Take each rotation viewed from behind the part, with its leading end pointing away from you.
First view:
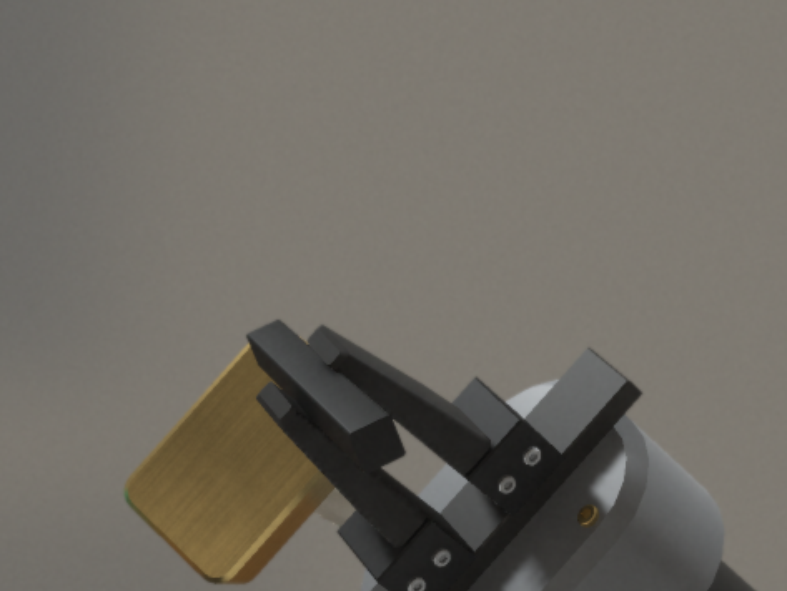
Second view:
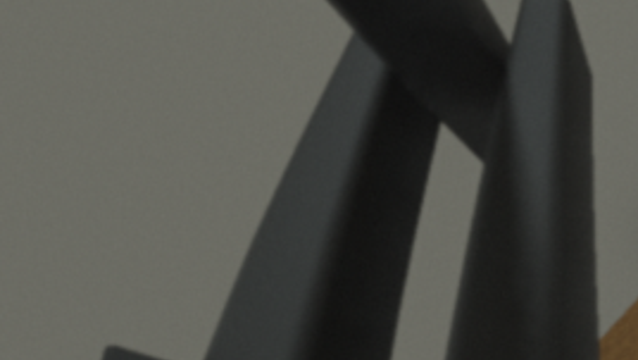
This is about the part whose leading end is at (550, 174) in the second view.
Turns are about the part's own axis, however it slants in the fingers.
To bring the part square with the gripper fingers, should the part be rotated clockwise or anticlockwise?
clockwise
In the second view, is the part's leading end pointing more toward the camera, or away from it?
away
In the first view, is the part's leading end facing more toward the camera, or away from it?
toward
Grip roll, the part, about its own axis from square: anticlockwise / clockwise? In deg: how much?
anticlockwise, 26°
